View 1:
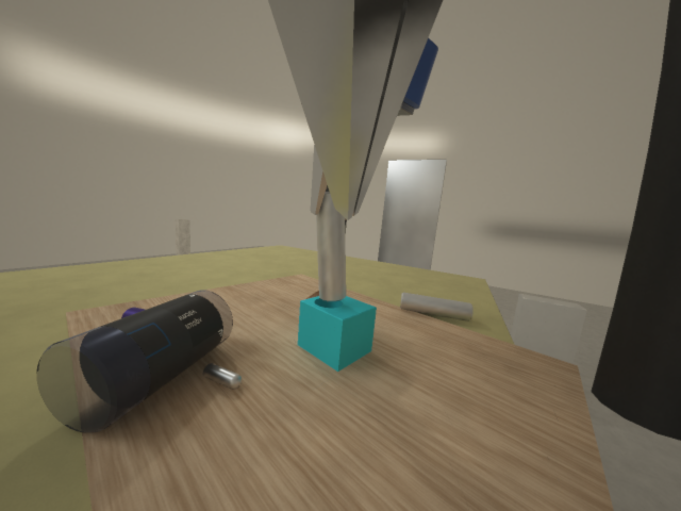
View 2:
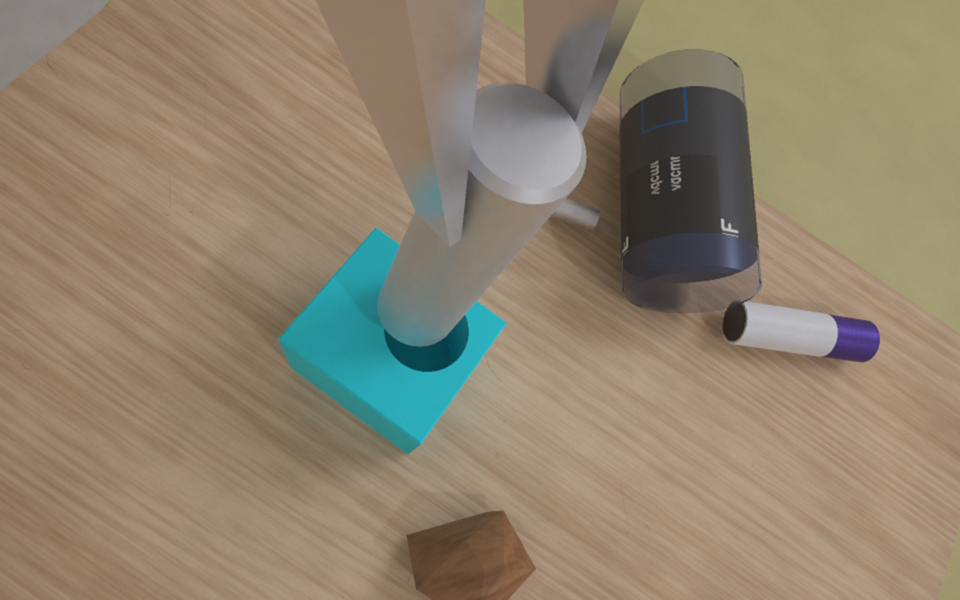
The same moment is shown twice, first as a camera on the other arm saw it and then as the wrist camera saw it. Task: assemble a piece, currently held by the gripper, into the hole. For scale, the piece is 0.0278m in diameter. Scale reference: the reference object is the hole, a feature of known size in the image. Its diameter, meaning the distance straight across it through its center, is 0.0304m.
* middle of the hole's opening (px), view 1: (328, 302)
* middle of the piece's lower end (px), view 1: (332, 297)
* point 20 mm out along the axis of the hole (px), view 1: (330, 284)
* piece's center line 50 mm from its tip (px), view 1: (331, 249)
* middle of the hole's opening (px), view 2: (427, 330)
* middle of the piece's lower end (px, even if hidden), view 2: (416, 309)
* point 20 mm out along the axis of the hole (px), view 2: (434, 314)
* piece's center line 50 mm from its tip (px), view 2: (453, 250)
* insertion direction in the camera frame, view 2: [-0.19, 0.30, 0.93]
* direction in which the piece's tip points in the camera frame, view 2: [-0.29, 0.34, 0.89]
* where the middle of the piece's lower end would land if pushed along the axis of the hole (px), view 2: (414, 315)
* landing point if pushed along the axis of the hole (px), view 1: (332, 304)
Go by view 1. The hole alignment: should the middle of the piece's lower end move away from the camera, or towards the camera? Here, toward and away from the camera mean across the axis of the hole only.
away
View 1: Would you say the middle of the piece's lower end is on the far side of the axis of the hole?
no
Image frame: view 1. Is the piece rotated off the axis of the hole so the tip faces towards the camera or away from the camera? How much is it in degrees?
away, 2°
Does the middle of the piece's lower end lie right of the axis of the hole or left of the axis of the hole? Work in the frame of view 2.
left
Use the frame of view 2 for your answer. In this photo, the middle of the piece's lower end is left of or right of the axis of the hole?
left
